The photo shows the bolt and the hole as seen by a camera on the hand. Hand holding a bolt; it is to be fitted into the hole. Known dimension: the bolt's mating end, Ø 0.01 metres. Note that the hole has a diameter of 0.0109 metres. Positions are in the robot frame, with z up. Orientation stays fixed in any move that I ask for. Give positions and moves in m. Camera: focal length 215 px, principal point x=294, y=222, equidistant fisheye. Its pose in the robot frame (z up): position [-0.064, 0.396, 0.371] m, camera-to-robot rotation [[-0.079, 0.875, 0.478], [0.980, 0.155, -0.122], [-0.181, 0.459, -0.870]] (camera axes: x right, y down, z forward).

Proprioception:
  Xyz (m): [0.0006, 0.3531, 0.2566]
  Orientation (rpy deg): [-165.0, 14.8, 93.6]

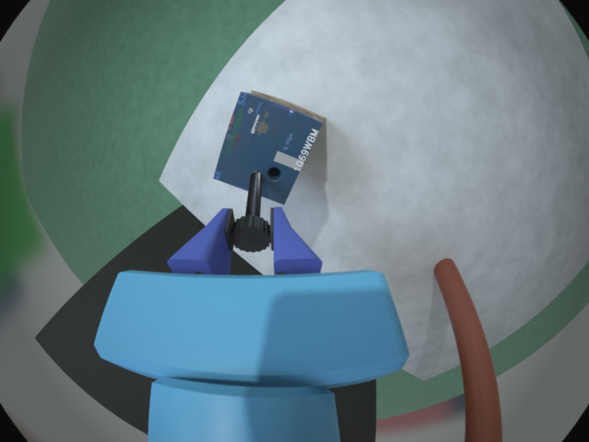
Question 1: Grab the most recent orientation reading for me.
[-165.0, 14.8, 93.6]

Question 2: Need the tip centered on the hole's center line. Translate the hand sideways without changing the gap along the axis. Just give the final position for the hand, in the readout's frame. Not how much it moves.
[0.0011, 0.3664, 0.2543]
